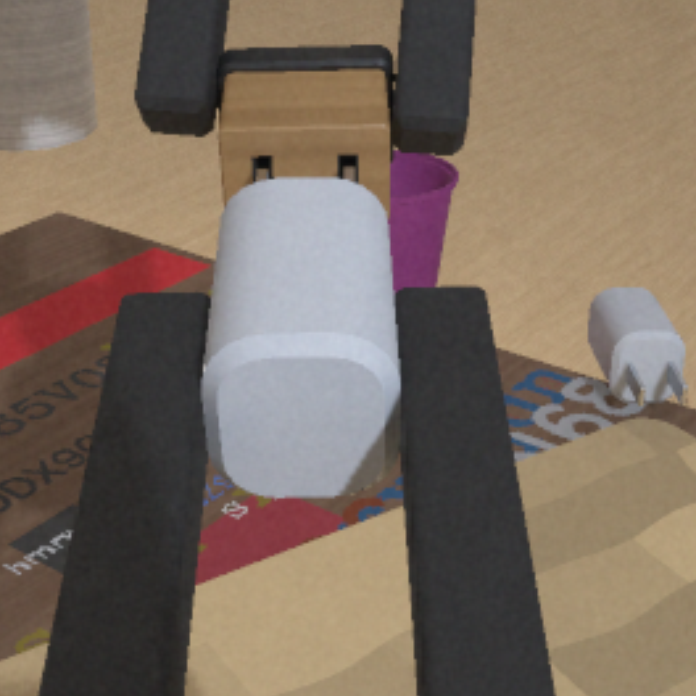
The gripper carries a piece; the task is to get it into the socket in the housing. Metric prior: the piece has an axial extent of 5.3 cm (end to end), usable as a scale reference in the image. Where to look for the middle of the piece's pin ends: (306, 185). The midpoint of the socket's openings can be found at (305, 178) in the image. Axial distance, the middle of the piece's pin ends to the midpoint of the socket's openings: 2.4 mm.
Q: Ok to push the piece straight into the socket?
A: Yes. It's lined up and straight, so guide it straight in.
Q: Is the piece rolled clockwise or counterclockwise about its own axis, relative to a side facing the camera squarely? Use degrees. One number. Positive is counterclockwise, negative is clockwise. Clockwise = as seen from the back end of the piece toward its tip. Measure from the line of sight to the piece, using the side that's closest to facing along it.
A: 2.8
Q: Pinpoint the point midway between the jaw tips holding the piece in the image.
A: (304, 323)
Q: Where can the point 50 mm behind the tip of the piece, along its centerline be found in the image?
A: (302, 414)
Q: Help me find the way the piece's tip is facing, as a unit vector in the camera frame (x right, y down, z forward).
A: [0.00, -0.59, 0.81]
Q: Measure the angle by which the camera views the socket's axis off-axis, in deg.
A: 31.7 deg
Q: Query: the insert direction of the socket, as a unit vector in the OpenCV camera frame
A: [0.00, -0.59, 0.81]
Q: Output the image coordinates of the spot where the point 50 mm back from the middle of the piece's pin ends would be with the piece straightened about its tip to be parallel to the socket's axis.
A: (302, 414)
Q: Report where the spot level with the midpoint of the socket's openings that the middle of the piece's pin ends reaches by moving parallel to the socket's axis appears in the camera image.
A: (306, 176)
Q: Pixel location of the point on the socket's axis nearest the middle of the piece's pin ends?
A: (305, 186)
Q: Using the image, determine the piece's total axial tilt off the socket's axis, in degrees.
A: 0.0 deg
